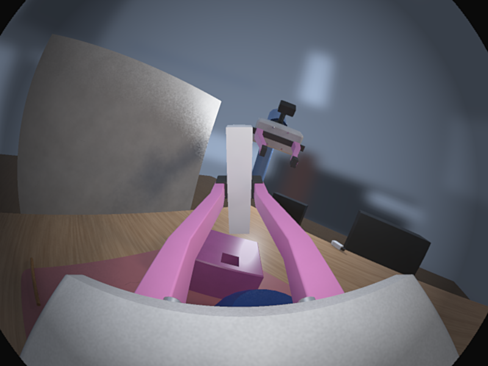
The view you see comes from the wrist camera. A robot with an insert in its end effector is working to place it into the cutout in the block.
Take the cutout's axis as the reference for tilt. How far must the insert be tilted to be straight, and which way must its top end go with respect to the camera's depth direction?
18 degrees, top end away from the camera
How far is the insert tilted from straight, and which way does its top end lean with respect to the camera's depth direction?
18 degrees, top end toward the camera
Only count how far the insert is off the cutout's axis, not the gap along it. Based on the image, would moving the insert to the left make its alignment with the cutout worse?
Yes
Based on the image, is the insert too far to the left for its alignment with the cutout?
Yes
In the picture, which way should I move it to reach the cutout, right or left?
right
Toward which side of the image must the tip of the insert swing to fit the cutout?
Left
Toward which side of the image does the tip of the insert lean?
Right
